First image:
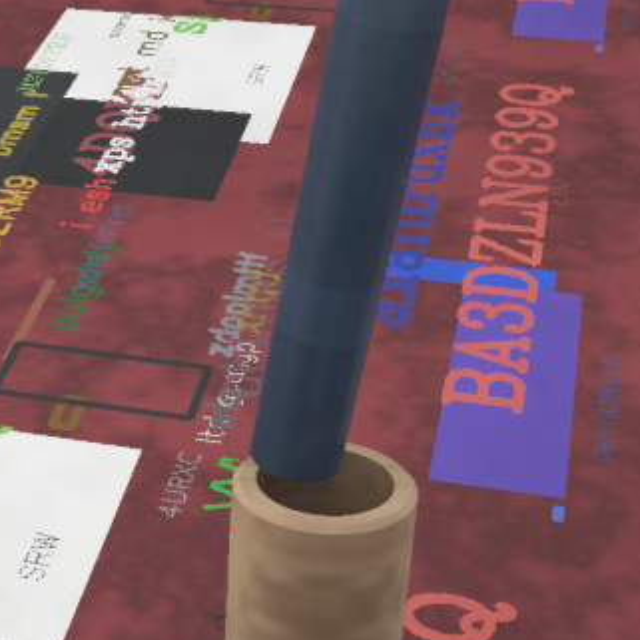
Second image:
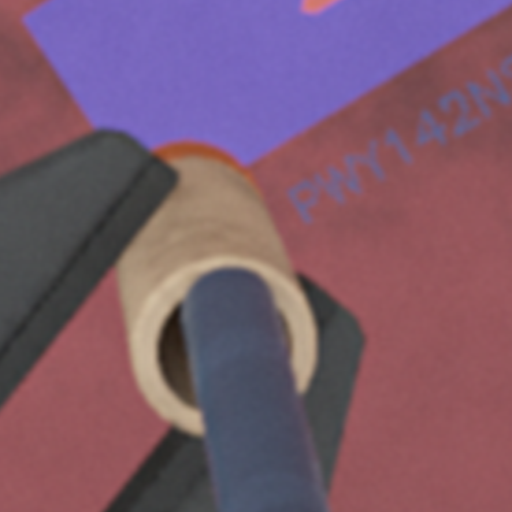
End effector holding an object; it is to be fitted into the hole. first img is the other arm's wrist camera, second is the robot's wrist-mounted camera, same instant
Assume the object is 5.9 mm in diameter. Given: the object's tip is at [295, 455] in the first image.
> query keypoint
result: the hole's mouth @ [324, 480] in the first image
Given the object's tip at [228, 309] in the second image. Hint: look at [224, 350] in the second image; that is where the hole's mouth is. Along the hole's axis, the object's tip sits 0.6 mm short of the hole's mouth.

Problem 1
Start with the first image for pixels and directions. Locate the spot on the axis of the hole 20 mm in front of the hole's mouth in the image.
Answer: [348, 174]
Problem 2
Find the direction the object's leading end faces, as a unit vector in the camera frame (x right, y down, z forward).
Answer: [-0.09, 0.82, 0.57]
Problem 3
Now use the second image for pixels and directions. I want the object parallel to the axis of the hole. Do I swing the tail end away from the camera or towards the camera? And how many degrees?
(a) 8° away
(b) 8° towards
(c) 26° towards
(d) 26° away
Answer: b
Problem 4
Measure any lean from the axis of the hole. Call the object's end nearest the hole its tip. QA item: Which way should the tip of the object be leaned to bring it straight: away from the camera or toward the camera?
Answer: The tip should be leaned 8° away from the camera.
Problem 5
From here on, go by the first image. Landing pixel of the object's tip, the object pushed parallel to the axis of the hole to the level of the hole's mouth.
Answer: [294, 463]
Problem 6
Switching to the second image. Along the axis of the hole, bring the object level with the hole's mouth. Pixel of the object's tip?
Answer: [228, 307]
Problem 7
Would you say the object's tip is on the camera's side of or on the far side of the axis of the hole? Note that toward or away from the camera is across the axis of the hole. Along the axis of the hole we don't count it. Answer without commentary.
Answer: camera's side
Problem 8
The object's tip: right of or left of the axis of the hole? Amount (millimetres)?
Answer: 1.0 mm right
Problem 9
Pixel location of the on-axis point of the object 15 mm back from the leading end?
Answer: [251, 411]
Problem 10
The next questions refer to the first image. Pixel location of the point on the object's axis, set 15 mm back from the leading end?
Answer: [340, 246]
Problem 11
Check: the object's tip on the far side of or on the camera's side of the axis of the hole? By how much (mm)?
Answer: 1.9 mm to the far side
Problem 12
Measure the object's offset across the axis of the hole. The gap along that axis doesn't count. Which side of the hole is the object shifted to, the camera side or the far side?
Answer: The far side, 1.9 mm.
